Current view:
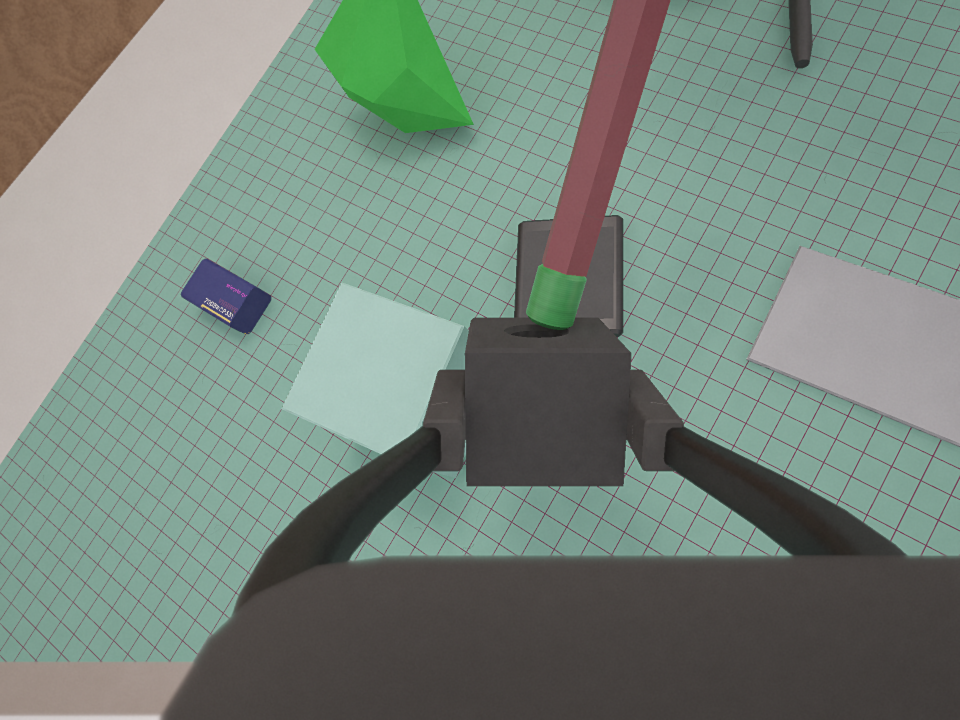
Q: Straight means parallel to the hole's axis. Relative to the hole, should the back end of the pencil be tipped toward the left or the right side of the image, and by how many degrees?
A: Toward the left side, 14 degrees
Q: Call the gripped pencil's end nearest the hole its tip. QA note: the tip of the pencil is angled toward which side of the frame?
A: Left
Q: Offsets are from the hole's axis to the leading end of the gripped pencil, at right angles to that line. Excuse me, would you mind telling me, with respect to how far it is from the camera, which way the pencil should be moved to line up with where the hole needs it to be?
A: Nearer the camera
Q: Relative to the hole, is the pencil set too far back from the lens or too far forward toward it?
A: Too far back from the lens, 3 mm.
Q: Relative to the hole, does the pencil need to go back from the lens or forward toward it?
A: Forward toward the lens, 3 mm.
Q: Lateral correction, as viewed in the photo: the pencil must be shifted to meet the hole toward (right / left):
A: Left
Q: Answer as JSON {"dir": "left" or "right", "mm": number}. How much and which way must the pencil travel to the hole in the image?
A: {"dir": "left", "mm": 2}
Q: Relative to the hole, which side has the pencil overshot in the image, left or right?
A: Right
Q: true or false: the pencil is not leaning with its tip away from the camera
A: false
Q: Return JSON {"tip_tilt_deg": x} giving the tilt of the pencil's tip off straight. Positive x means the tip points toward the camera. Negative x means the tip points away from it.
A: {"tip_tilt_deg": -6}
